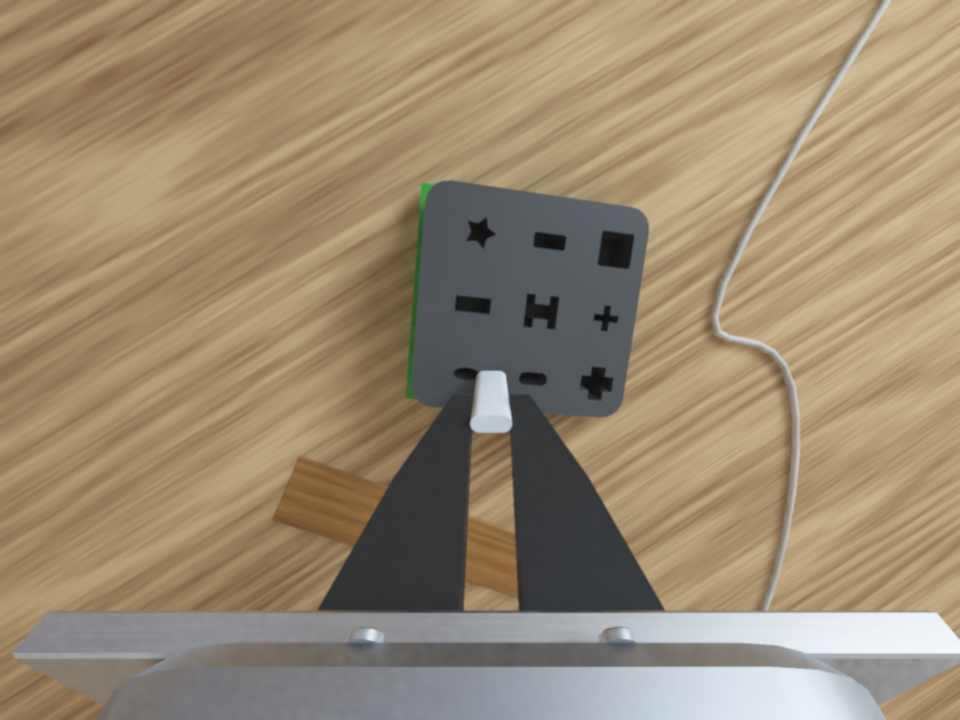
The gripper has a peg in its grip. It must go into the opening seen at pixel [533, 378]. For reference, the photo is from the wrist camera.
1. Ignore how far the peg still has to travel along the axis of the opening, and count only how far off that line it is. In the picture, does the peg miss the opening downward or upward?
It misses upward in the picture.

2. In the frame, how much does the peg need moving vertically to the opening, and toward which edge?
1.5 mm, toward the bottom edge

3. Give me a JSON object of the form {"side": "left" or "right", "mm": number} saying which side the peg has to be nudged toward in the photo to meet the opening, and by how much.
{"side": "right", "mm": 16.2}

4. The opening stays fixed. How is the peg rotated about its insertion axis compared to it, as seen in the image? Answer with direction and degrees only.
counterclockwise 6.2 degrees

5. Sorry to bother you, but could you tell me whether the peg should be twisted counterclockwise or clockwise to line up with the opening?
Clockwise

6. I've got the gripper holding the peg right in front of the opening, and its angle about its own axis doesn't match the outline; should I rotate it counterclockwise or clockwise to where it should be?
Rotate it 6.2° clockwise.

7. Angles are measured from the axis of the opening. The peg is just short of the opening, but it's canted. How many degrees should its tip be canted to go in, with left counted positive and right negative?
+7.6°

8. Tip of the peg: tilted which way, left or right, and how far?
7.6° to the right

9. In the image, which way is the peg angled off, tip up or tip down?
Tip up

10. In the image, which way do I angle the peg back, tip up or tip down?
Tip down
